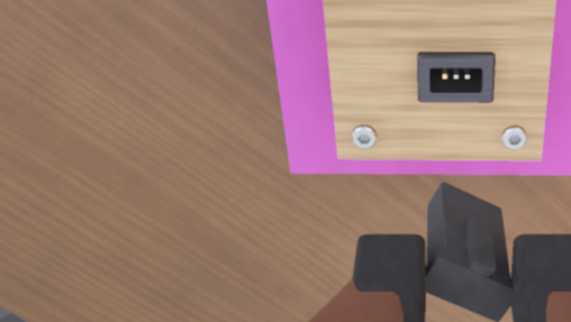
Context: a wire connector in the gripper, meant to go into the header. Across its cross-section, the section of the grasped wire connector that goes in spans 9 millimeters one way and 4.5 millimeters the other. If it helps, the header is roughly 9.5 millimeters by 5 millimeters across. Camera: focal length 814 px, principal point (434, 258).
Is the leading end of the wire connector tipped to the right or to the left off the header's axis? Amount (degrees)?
1° left

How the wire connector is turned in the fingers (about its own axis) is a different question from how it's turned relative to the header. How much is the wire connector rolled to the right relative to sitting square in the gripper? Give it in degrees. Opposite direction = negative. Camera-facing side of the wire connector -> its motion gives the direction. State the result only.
28

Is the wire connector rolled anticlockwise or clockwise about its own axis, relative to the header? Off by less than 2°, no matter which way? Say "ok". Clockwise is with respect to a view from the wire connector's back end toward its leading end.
Clockwise

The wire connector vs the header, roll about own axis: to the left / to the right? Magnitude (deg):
28° right

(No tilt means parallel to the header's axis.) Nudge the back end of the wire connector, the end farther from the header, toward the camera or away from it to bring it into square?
Away from it

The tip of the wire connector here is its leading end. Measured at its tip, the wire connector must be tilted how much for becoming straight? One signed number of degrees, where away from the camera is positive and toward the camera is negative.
-4°

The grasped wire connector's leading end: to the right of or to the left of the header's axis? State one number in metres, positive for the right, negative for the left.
0.001

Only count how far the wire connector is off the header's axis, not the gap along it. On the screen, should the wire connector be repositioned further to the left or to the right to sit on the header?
It should be repositioned further to the left.

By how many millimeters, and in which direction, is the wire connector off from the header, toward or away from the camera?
5 mm toward the camera

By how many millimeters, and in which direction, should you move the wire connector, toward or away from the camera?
5 mm away from the camera

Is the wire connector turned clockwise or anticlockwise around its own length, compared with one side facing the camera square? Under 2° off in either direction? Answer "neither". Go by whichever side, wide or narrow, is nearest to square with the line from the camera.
Clockwise
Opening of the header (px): (455, 80)
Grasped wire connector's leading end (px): (464, 206)
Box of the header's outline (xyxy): [429, 67, 483, 93]
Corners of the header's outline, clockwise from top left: (429, 67), (483, 67), (482, 93), (429, 93)
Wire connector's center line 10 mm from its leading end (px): (467, 250)
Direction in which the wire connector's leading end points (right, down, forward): [0.00, -0.57, 0.82]
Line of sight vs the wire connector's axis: 31°
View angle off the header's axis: 27°
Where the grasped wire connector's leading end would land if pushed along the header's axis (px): (462, 56)
